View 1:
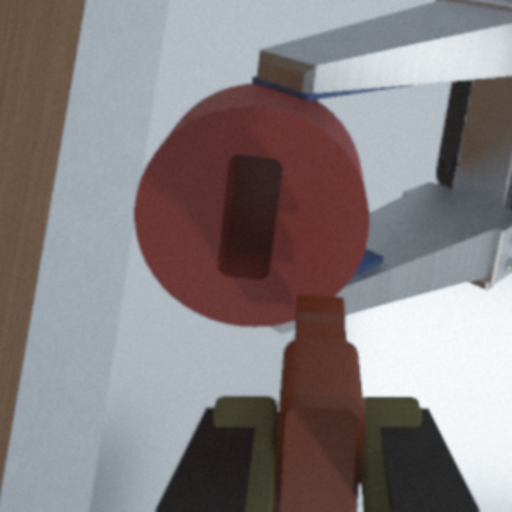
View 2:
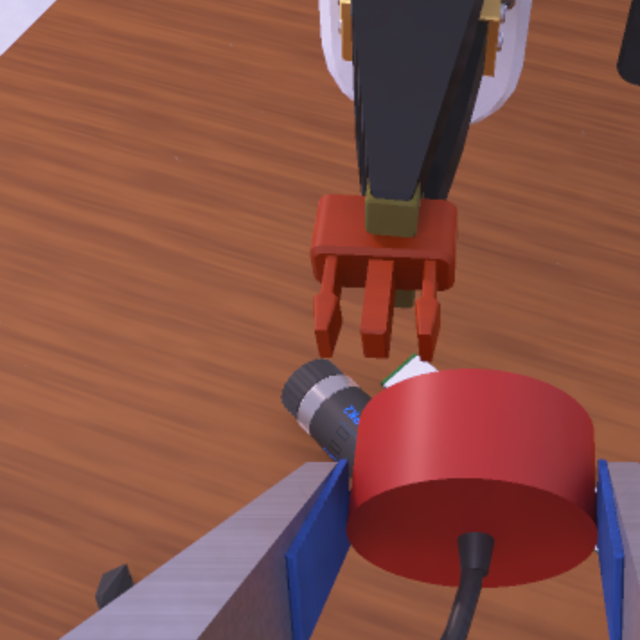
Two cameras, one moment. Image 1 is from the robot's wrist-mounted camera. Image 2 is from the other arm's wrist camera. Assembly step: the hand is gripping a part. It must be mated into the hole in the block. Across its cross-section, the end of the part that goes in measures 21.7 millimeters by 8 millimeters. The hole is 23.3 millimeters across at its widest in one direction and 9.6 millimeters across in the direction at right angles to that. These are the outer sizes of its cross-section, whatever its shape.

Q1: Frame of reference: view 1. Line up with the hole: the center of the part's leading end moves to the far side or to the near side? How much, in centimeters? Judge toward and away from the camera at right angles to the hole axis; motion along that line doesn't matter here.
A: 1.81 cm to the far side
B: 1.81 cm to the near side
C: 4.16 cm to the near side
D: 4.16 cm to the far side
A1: B
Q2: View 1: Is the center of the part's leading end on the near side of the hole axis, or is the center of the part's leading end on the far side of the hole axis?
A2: Far side
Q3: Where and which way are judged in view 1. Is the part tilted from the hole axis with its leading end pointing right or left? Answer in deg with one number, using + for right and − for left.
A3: 0
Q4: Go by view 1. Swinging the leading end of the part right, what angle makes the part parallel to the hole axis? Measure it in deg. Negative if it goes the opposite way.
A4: 0
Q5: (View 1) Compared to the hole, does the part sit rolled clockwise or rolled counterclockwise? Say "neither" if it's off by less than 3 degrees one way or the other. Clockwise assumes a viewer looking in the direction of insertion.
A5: Counterclockwise
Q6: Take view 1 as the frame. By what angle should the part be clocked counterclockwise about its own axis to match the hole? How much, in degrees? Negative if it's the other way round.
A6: -4
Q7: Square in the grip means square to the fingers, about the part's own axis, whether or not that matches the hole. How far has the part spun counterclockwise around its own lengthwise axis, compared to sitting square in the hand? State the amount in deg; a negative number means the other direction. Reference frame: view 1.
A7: -3
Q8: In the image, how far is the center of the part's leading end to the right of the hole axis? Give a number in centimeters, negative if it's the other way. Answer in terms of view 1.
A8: 1.40
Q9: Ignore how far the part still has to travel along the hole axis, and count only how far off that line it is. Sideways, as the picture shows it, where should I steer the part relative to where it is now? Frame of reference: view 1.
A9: Further left
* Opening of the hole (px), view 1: (249, 218)
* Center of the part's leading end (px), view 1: (317, 348)
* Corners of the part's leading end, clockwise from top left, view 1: (296, 294), (344, 297), (336, 399), (290, 397)
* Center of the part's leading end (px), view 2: (374, 346)
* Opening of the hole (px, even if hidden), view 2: (479, 438)
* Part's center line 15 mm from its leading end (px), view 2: (382, 279)
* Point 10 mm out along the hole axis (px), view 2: (481, 392)
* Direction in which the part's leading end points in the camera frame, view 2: [0.00, 0.84, -0.54]
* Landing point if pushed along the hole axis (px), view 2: (369, 392)
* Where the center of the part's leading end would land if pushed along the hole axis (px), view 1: (317, 317)
